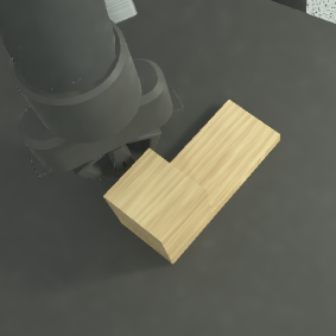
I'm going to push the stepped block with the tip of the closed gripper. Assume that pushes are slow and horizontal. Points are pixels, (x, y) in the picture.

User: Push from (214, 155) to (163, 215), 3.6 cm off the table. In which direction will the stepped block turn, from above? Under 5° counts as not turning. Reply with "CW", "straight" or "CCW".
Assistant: CW
